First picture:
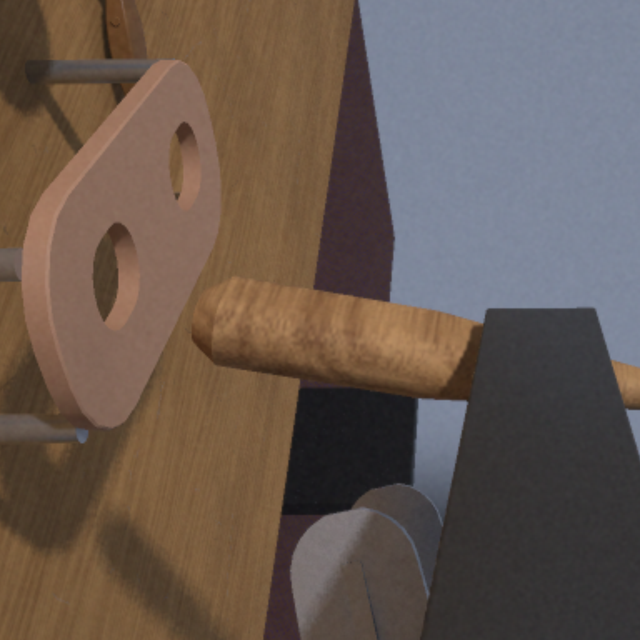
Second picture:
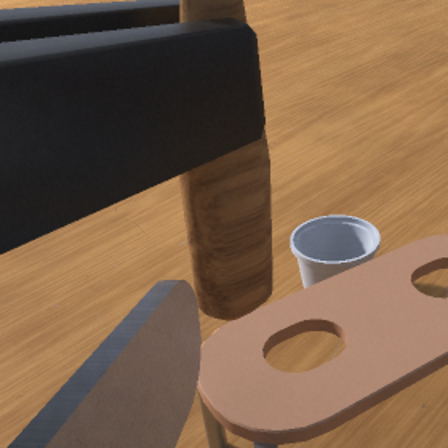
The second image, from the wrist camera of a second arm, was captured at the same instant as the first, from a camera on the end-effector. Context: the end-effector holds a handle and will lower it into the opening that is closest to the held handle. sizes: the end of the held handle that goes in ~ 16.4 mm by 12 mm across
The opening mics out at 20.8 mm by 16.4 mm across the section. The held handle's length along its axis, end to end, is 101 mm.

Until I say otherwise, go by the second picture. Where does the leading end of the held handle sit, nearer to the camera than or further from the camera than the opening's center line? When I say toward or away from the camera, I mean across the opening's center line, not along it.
nearer
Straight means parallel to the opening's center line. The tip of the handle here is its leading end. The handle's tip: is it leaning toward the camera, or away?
away
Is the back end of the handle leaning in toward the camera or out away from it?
toward
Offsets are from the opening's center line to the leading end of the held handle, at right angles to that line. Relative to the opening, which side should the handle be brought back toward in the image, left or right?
Right
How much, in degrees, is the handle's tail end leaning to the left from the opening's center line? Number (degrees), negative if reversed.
-3
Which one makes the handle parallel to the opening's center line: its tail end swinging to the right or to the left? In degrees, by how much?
left, 3°
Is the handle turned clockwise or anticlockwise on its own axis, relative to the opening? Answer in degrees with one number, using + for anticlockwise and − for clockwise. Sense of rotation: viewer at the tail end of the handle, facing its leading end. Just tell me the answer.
+1
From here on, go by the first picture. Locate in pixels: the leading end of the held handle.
x=200, y=316
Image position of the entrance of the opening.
x=117, y=276
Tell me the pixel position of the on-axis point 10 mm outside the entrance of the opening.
x=175, y=275
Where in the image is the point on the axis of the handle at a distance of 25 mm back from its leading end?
x=355, y=342
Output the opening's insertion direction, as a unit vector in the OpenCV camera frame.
[-1.00, 0.01, -0.01]
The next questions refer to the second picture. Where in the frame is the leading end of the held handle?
x=236, y=305
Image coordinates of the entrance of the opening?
x=305, y=344
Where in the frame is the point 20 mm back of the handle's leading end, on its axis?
x=230, y=236
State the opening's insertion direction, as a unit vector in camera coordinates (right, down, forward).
[0.01, 0.85, 0.53]
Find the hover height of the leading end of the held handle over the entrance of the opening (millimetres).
18.4 mm
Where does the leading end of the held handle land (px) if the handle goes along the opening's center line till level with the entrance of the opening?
x=245, y=368
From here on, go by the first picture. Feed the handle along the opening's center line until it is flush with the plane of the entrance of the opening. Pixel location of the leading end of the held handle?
x=85, y=317
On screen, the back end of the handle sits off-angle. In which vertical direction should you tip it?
Up
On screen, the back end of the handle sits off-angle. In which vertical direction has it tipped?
Down
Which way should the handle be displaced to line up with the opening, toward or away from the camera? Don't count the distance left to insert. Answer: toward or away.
away
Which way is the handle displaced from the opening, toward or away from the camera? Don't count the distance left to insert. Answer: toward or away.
toward
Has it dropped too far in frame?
Yes
